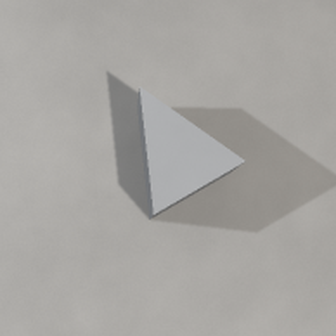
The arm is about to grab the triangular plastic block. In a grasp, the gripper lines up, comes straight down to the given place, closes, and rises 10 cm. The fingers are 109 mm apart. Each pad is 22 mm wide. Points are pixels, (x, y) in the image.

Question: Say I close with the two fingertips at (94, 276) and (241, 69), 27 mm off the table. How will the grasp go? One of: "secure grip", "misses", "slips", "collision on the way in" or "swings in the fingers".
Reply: secure grip
